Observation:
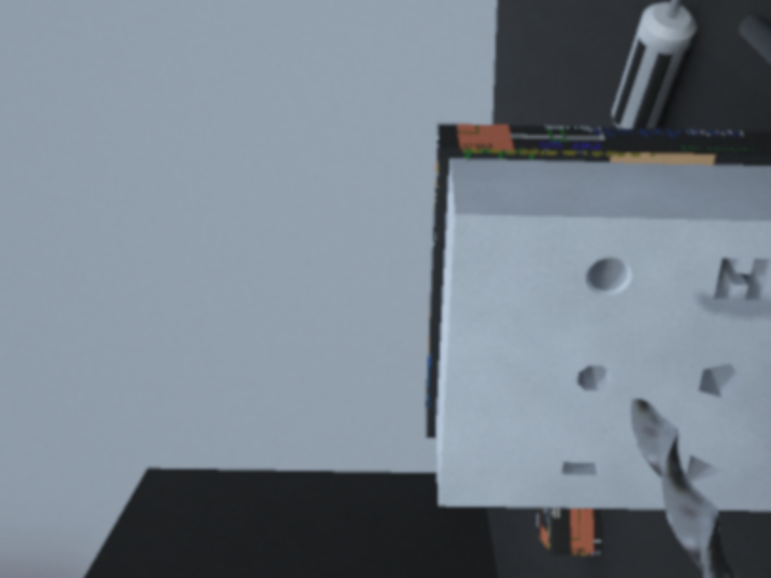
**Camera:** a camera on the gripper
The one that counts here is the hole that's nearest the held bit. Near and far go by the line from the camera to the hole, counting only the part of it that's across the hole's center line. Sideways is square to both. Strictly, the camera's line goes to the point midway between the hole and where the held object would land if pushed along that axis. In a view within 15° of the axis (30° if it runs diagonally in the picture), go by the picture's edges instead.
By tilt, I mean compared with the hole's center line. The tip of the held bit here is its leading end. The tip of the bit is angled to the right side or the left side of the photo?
It is angled to the left side.
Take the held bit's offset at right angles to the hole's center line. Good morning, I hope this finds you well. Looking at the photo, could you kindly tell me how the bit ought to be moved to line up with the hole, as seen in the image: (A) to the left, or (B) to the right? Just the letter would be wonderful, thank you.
B
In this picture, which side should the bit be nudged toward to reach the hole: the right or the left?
It should be nudged toward the right.
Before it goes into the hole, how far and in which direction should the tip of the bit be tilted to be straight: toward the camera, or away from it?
6° toward the camera
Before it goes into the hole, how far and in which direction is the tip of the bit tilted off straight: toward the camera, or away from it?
6° away from the camera
